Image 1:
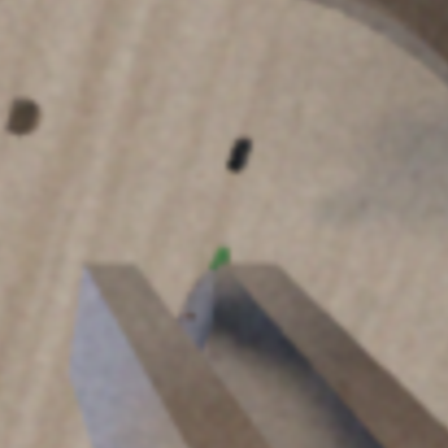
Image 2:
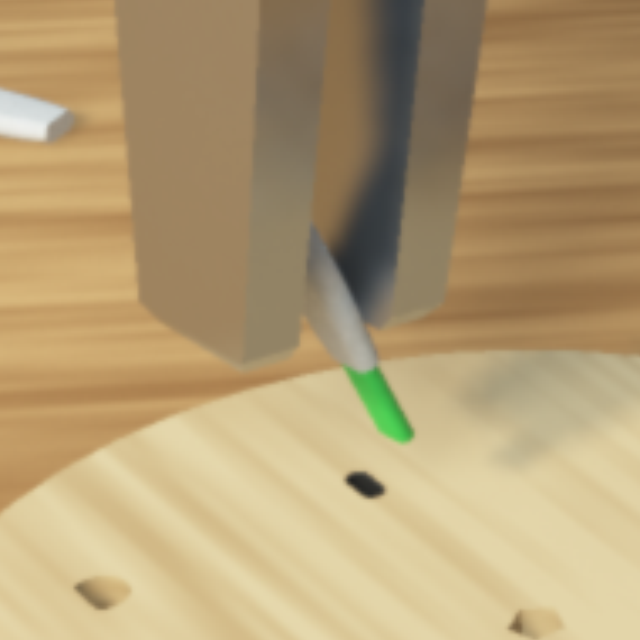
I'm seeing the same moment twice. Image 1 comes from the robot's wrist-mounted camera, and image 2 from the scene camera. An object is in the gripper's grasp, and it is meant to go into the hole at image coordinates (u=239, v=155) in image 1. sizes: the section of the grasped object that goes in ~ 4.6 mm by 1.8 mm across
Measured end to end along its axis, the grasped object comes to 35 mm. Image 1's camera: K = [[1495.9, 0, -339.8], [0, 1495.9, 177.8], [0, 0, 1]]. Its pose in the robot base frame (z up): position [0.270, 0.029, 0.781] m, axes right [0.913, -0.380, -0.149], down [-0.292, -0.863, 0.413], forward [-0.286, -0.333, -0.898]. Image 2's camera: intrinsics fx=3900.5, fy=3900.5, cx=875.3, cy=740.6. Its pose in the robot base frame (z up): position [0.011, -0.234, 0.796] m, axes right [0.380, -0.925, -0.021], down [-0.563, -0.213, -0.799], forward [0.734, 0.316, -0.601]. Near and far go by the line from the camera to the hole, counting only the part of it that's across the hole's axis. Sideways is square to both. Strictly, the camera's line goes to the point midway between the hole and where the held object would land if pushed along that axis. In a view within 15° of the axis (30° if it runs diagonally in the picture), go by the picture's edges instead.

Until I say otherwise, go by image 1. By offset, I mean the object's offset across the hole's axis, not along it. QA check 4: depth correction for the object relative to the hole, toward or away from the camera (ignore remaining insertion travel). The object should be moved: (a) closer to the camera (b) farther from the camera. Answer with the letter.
a
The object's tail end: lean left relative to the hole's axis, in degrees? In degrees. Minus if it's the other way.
16
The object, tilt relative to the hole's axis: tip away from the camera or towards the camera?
away
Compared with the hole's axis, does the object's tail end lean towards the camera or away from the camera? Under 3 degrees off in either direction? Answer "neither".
towards
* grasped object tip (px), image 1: (222, 260)
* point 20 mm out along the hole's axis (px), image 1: (272, 221)
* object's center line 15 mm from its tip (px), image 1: (201, 307)
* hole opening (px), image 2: (365, 484)
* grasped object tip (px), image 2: (396, 432)
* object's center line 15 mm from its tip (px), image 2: (334, 319)
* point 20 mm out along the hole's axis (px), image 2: (344, 306)
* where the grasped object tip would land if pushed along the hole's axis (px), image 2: (408, 535)
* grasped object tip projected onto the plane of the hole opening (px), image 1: (206, 221)
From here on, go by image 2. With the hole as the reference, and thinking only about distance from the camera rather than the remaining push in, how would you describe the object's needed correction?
Further from the camera
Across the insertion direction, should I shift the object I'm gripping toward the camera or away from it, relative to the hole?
I should shift it away from the camera.
